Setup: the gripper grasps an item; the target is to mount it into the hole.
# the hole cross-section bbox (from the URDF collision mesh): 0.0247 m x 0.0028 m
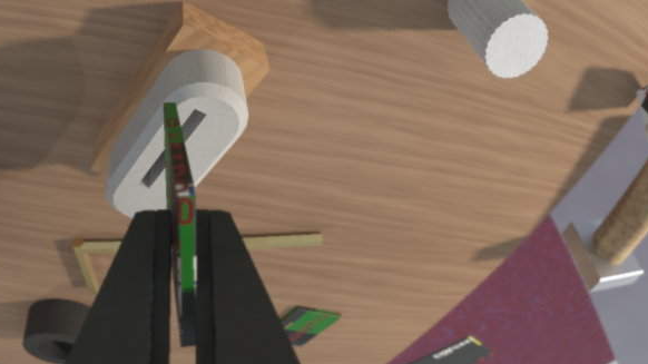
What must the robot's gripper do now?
Tilt the item's tail end 4 degrees to the left and 20 degrees further from the camera, pivoting on its leading end. Roll it 30 degrees clockwise, as seen from its tail end. Shift the item 9.5 mm further from the camera. Then slide it straight in.
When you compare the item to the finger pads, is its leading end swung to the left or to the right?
left
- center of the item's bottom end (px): x=171, y=166
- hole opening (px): x=170, y=151
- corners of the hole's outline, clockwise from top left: x=194, y=108, x=207, y=114, x=149, y=188, x=138, y=184
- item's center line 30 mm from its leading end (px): x=186, y=270
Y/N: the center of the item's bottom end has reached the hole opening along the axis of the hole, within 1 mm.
no
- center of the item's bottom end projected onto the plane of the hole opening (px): x=172, y=116
